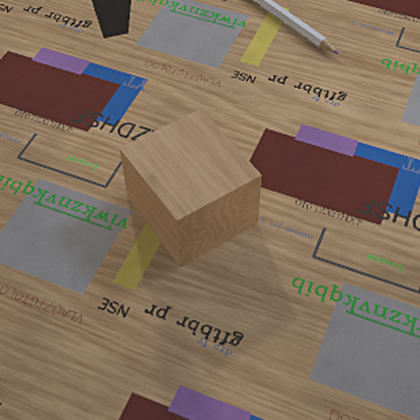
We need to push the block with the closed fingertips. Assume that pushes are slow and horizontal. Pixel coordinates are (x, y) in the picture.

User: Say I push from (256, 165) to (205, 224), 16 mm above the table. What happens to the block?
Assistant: It slides, and turns clockwise by about 45° (seen from above).
